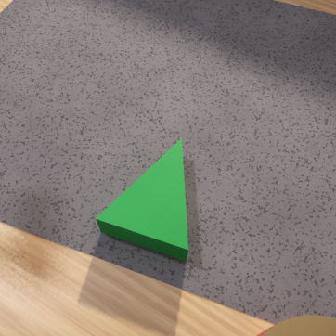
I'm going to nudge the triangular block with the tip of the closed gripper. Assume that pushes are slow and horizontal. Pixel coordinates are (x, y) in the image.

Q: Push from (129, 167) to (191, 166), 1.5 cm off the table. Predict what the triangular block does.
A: It slides, and turns clockwise by about 30° (seen from above).
